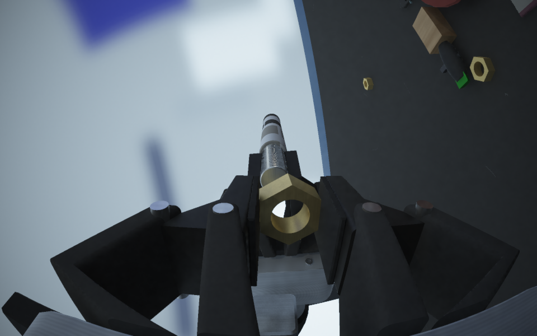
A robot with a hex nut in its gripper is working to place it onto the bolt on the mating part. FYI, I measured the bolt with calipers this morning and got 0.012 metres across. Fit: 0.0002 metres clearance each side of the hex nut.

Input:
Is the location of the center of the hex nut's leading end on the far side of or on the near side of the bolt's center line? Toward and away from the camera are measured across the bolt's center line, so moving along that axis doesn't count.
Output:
Far side

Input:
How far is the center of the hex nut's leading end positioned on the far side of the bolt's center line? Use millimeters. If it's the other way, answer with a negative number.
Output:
2.9

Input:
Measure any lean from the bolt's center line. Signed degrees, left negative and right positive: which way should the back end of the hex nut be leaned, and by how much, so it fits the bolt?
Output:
-3.8°

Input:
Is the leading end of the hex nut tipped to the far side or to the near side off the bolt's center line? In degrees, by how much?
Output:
Far side, 0.6 degrees
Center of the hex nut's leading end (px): x=286, y=202
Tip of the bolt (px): x=274, y=180
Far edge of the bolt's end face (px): x=275, y=193
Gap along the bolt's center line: 13.6 mm
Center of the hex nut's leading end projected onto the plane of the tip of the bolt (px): x=284, y=186
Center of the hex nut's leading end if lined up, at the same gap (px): x=275, y=196
